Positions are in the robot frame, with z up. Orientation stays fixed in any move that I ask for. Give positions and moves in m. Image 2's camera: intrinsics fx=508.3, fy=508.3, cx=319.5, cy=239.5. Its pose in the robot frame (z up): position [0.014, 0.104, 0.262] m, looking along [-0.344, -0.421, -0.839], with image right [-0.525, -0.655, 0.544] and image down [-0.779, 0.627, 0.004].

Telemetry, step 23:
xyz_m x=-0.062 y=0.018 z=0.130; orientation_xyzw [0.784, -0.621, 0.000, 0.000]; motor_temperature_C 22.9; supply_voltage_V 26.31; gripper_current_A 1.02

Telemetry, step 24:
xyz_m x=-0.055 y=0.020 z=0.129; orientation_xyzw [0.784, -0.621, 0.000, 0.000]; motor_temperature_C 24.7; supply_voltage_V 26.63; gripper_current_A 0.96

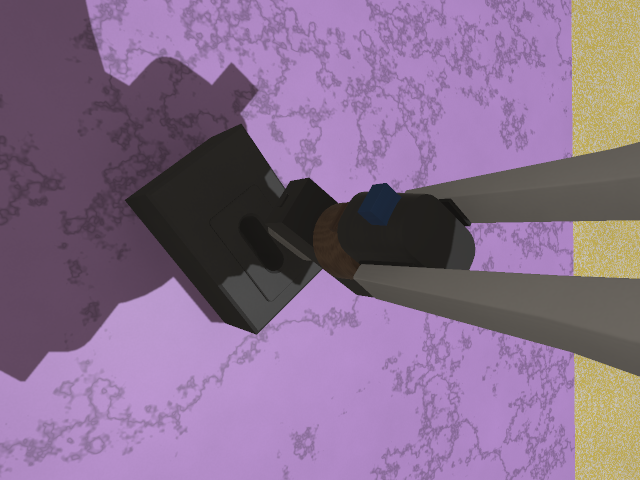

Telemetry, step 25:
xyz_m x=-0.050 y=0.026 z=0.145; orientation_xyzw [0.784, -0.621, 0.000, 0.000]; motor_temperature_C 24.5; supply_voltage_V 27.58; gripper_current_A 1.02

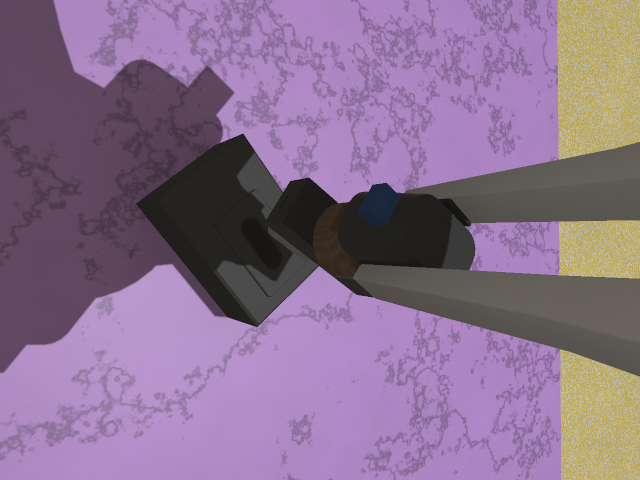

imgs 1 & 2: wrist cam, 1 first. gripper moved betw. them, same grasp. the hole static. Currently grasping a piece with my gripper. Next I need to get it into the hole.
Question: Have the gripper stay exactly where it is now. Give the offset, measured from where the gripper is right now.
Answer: x=0.000 y=0.000 z=0.000
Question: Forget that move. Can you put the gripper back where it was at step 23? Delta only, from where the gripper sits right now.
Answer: x=-0.012 y=-0.008 z=-0.015
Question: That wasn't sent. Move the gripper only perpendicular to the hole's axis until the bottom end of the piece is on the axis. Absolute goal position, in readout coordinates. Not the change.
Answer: x=-0.051 y=0.028 z=0.145
